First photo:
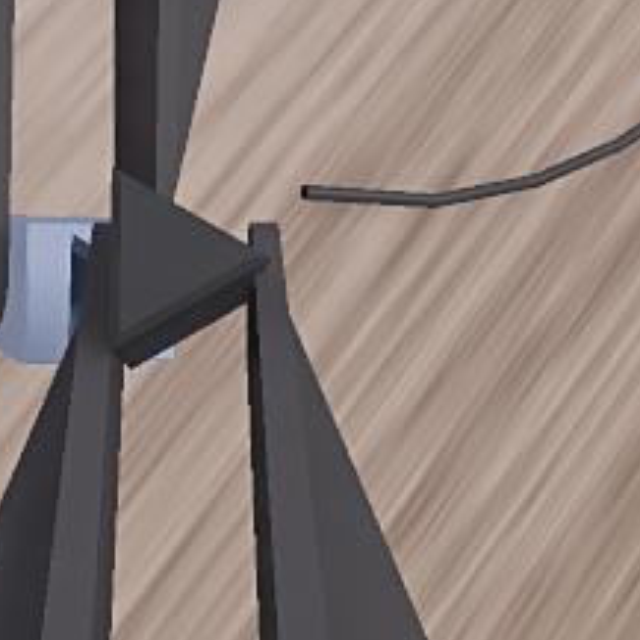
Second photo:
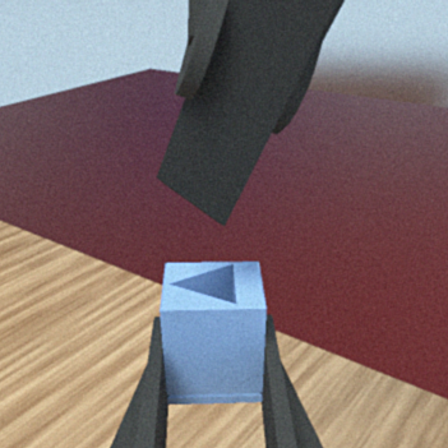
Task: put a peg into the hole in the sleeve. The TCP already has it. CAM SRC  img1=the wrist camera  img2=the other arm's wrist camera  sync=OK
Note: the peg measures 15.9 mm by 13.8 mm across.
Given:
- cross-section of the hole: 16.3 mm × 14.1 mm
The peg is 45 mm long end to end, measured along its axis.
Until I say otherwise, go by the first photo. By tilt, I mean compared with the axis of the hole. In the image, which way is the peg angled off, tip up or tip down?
Tip down
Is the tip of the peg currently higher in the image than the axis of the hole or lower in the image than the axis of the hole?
Higher
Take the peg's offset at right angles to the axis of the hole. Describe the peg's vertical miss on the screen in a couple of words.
Too far up
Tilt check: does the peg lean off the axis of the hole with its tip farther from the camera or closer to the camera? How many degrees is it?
Farther, 24 deg
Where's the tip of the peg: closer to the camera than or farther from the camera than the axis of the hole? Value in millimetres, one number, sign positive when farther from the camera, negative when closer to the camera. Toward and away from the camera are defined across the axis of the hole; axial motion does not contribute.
+1.6
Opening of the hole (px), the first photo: (103, 293)
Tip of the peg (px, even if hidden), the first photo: (170, 304)
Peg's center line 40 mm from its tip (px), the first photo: (165, 263)
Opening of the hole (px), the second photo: (212, 283)
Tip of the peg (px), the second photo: (201, 197)
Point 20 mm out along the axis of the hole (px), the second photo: (211, 194)
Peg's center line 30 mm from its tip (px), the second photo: (268, 45)
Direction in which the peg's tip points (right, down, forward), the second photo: [-0.39, 0.65, 0.65]
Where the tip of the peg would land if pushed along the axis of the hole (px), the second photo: (204, 285)
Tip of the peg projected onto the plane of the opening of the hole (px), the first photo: (117, 287)
